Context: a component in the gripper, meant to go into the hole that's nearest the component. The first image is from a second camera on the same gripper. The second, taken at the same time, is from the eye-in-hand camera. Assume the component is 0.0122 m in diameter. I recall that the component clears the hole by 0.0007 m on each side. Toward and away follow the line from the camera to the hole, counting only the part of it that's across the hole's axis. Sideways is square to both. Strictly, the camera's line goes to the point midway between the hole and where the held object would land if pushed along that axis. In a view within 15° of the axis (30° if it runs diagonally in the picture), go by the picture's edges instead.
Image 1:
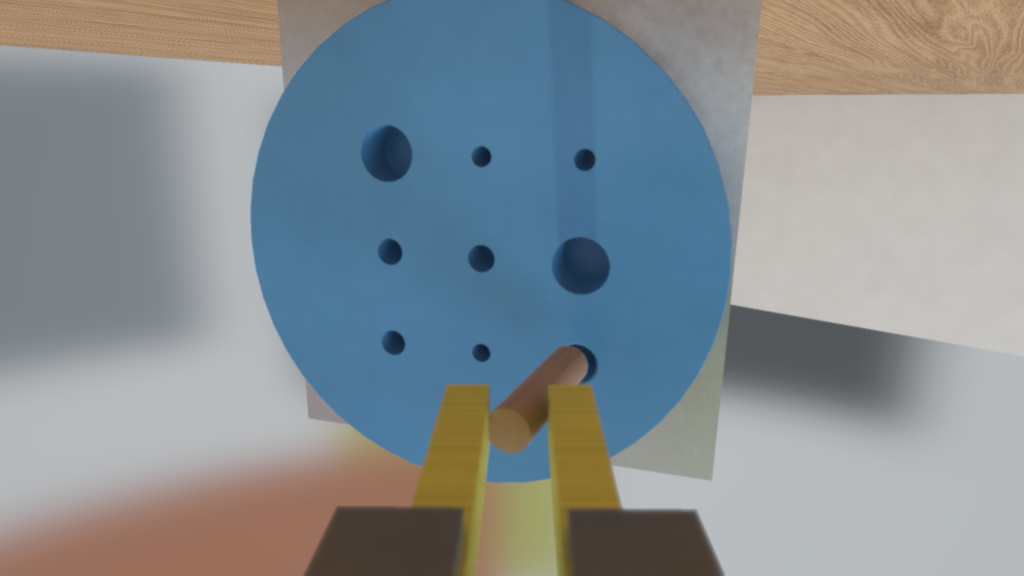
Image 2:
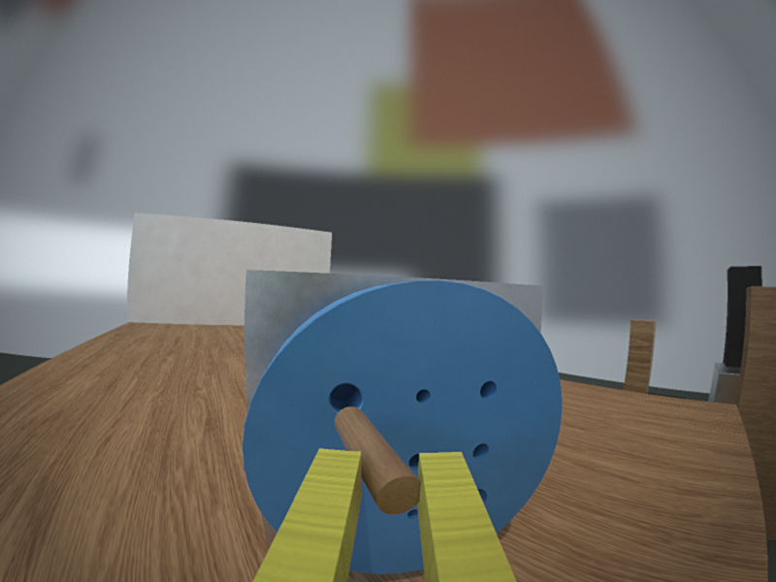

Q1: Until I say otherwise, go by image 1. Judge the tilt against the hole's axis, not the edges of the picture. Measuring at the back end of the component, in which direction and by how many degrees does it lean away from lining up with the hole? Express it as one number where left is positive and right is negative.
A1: +6°
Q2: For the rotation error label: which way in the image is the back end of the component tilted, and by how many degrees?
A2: Left, 6°
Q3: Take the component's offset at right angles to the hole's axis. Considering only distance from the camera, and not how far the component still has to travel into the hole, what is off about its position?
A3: It is too close to the camera
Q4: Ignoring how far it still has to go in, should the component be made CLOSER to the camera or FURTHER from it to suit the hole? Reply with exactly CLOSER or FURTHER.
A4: FURTHER
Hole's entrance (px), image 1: x=576, y=363
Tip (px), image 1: x=569, y=363
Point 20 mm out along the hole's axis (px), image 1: x=564, y=386
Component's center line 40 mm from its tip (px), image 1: x=522, y=415
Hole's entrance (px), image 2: x=346, y=399
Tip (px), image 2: x=350, y=421
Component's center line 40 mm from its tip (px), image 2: x=386, y=476
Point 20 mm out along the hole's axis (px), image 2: x=352, y=417
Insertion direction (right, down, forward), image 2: [-0.24, 0.01, 0.97]
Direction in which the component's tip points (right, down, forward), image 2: [-0.35, 0.01, 0.94]
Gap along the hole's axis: 12 mm
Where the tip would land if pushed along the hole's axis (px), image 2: x=346, y=409
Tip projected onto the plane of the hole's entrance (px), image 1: x=576, y=350
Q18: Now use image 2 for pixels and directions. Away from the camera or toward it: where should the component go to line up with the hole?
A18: Toward it
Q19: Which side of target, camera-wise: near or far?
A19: Far.
